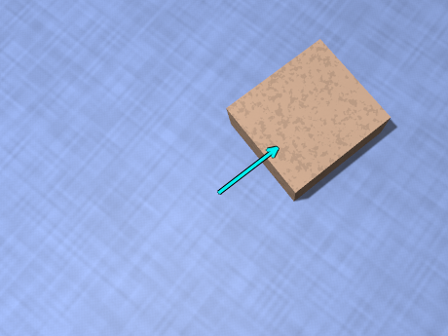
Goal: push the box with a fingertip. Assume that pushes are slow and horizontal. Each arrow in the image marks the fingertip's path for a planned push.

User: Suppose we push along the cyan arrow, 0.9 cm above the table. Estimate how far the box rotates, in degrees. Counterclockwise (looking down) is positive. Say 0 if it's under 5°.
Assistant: 0
